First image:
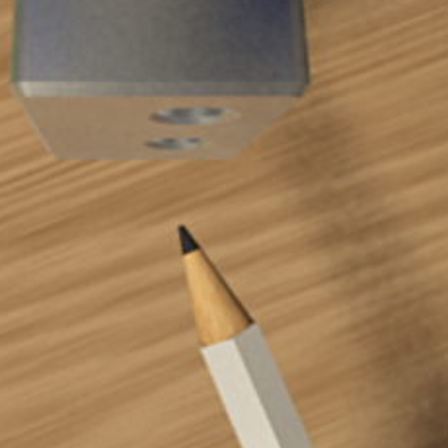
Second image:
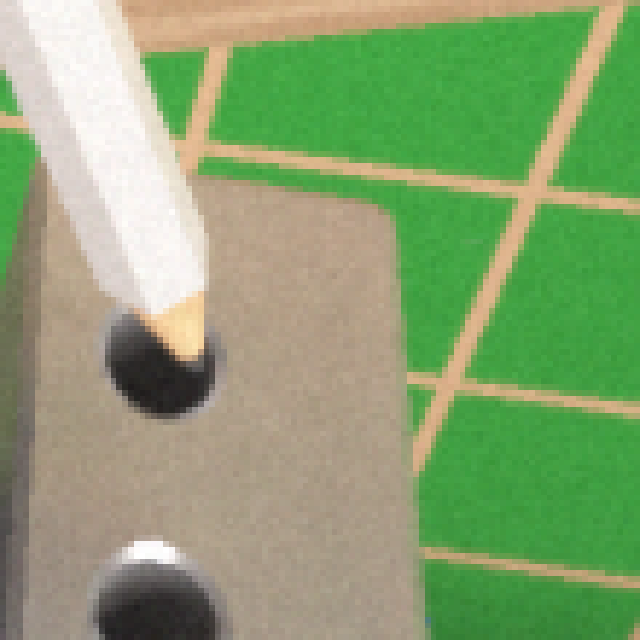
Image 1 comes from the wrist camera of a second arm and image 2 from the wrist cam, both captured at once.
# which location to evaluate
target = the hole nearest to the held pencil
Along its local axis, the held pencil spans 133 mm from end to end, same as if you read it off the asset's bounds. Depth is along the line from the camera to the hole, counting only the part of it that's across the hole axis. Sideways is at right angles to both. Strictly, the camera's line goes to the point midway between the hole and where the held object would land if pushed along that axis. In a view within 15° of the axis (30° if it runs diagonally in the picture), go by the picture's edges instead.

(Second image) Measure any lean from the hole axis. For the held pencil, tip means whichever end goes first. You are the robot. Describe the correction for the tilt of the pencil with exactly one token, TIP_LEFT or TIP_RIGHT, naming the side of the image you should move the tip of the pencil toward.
TIP_LEFT

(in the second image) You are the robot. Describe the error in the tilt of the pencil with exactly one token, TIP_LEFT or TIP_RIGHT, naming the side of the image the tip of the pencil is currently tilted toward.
TIP_RIGHT

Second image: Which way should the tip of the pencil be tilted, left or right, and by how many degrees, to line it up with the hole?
Left, 23 degrees

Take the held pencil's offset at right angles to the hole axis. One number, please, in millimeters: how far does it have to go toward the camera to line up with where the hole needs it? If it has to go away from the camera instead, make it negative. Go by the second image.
-6.2 mm

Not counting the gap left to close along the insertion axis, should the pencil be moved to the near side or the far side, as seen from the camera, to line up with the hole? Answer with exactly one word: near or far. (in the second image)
far

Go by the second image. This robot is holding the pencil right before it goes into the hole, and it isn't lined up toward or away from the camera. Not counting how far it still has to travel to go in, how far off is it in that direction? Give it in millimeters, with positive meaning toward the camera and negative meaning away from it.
+6.2 mm

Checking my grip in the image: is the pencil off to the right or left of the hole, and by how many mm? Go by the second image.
Right, 2.9 mm

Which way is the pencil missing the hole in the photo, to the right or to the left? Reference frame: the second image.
It's missing it to the right.

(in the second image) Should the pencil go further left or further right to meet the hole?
left
